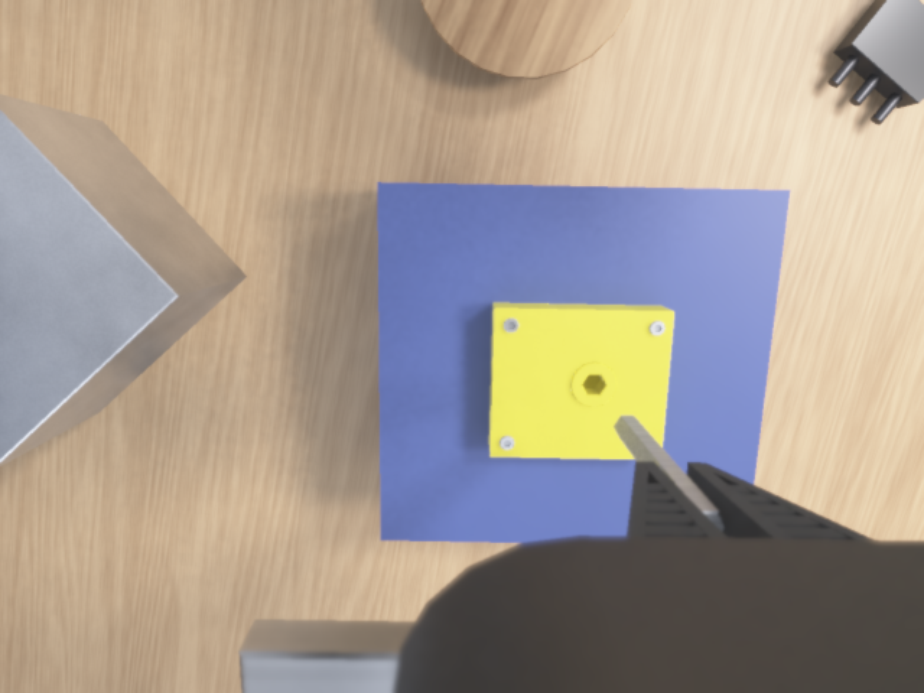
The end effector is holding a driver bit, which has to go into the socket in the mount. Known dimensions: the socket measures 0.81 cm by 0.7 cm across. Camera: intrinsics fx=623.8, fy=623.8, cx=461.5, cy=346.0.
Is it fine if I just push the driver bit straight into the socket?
Yes. It's lined up and straight, so push it straight in.
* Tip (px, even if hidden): (626, 426)
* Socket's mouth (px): (594, 385)
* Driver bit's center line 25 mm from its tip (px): (654, 461)
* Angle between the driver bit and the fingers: 0 degrees
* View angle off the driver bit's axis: 24 degrees
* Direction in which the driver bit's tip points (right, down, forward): [0.00, -0.20, 0.98]
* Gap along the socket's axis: 40.7 mm
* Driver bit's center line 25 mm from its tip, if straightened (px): (653, 461)
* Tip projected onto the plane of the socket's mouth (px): (594, 385)
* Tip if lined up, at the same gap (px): (625, 425)
